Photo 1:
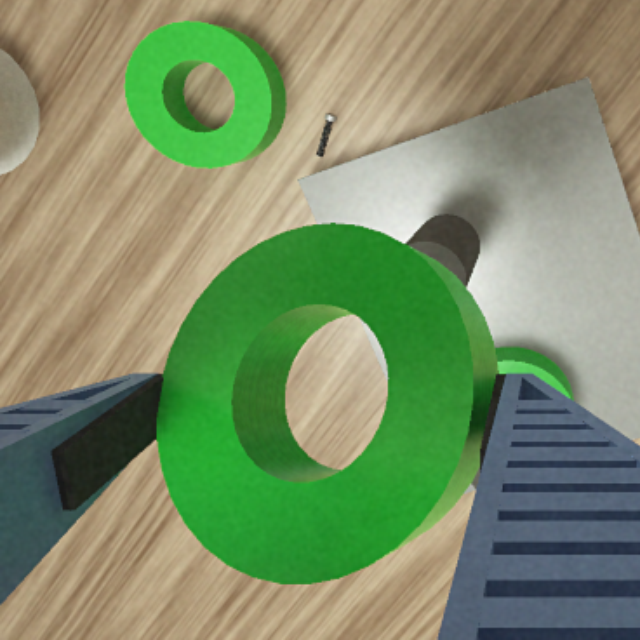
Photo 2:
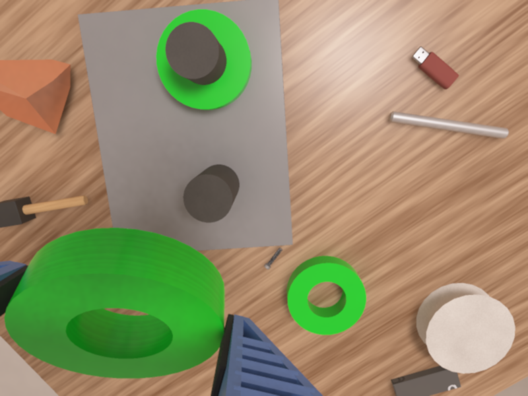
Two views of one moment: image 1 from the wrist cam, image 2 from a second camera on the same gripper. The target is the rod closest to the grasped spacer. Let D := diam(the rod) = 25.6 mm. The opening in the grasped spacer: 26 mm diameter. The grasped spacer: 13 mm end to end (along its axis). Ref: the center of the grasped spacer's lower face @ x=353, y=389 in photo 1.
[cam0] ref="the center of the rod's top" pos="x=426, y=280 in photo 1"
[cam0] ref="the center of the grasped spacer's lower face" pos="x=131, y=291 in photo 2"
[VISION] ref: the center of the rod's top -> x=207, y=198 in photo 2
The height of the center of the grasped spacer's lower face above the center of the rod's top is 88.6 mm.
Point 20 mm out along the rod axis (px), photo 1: x=413, y=301
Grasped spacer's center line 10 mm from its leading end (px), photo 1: x=320, y=389
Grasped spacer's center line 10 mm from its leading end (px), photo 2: x=123, y=323
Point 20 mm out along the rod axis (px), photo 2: x=200, y=208
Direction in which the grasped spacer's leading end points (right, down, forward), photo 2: [-0.07, -0.67, 0.74]
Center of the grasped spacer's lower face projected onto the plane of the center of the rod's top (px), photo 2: x=195, y=212
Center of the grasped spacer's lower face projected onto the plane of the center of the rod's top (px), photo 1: x=440, y=253
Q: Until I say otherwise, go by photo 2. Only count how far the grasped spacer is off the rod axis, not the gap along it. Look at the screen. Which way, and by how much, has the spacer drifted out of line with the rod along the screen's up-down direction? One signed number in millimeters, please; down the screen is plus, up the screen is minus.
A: +7 mm
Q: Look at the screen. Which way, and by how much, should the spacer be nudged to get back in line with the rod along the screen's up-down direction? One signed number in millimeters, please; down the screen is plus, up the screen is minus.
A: -7 mm
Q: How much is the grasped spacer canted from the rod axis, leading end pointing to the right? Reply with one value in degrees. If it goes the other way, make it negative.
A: -5
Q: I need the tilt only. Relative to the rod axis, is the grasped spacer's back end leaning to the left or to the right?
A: Right
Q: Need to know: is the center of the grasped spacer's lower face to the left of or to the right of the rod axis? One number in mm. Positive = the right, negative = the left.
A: -7
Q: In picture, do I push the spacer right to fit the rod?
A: Yes
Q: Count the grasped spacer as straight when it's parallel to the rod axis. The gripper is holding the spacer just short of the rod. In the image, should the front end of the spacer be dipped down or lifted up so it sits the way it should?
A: down
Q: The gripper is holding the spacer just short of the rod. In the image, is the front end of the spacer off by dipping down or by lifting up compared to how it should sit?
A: up
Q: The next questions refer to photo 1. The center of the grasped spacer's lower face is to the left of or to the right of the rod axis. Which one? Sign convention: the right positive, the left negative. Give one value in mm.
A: +5
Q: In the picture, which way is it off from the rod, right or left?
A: right
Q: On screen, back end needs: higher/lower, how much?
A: Lower, 27°
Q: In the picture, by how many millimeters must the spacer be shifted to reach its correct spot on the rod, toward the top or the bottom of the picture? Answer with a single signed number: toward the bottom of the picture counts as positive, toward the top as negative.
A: +9 mm
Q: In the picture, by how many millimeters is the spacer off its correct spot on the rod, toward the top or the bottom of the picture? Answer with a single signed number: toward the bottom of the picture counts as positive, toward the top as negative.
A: -9 mm
